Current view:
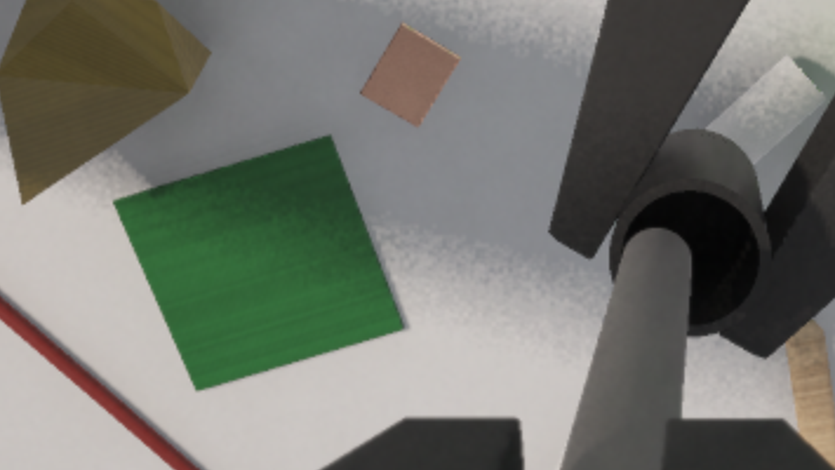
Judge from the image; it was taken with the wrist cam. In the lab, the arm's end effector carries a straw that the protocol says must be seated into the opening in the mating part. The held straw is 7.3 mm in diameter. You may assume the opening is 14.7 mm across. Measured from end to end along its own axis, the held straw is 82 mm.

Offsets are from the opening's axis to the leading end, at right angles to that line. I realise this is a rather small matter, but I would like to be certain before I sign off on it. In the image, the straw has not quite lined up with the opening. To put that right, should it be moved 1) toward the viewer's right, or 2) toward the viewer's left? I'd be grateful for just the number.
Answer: 1
